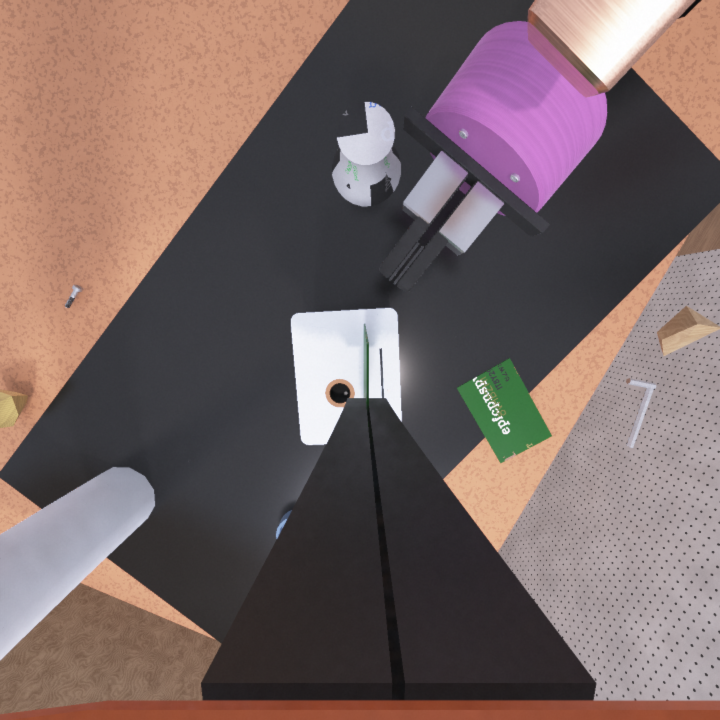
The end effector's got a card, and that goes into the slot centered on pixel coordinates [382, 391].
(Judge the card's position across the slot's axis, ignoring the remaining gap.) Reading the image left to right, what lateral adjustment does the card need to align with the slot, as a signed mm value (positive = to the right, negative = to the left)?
+11.6 mm

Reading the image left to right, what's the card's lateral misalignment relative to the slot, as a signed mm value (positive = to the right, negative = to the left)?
-11.6 mm
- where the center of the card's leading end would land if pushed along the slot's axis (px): [364, 366]

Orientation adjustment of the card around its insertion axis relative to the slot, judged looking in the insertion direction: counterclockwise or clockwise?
counterclockwise

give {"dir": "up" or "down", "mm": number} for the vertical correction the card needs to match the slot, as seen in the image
{"dir": "down", "mm": 15.7}

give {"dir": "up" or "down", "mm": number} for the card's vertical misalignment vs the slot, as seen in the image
{"dir": "up", "mm": 15.7}
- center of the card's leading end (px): [364, 367]
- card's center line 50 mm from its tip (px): [365, 389]

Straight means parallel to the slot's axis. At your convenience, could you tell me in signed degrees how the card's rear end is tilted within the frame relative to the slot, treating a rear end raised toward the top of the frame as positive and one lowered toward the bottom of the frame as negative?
-2°

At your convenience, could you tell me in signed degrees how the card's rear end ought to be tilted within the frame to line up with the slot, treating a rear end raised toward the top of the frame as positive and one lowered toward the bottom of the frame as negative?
+2°
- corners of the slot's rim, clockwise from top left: [379, 349], [381, 349], [385, 431], [383, 431]

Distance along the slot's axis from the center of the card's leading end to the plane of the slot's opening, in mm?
Hard to tell when looking along the axis: roughly 0 to 10 mm. A look from the side would settle it.

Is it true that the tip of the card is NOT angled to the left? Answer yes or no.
no

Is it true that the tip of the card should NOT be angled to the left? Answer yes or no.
yes
